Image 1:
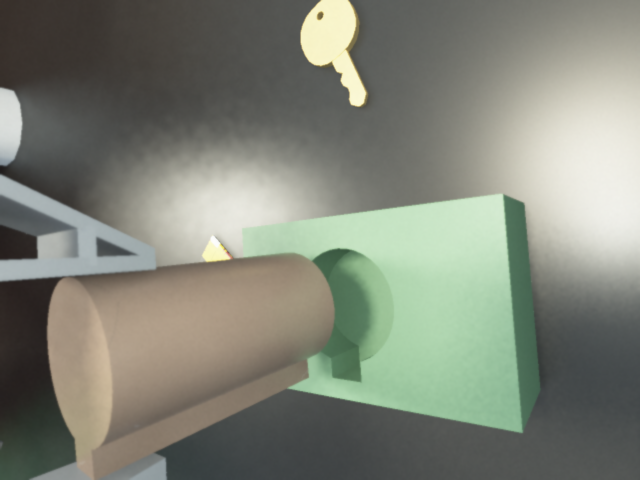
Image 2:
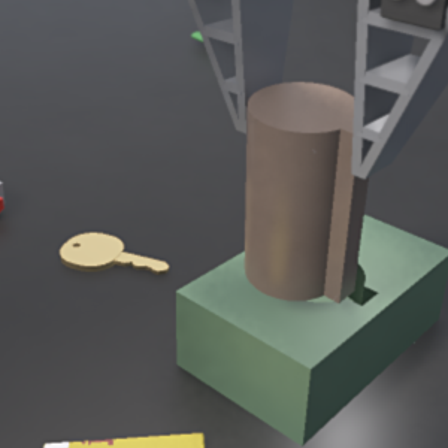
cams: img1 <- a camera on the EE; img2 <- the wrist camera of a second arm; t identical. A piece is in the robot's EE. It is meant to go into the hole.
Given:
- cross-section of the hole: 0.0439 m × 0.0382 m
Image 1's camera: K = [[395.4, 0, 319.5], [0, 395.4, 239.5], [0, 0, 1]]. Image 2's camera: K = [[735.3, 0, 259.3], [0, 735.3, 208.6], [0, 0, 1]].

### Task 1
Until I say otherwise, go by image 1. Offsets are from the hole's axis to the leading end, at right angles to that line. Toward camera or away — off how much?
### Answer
13.8 mm away from the camera.
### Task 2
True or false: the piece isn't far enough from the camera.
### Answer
False
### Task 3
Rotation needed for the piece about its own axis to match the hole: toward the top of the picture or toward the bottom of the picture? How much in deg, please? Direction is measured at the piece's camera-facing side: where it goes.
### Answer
0°
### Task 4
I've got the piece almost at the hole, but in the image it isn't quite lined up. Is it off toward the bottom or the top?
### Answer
top
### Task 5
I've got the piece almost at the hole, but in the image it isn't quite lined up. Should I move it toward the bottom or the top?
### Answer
bottom
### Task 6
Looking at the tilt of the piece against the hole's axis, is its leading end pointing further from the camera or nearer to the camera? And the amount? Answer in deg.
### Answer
nearer, 5°
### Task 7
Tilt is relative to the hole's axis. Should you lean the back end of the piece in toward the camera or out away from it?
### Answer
toward
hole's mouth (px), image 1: (341, 305)
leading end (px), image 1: (292, 305)
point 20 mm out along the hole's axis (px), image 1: (304, 314)
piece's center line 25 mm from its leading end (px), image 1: (232, 320)
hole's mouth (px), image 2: (316, 273)
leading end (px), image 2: (293, 268)
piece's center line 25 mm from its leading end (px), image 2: (297, 212)
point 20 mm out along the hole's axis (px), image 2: (320, 228)
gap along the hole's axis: 8.5 mm
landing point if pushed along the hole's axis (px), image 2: (291, 287)
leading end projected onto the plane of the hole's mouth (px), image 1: (307, 301)
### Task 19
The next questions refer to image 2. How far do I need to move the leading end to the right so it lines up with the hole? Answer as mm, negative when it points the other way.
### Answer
8.7
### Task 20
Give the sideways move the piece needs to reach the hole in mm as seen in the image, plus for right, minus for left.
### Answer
+8.7 mm
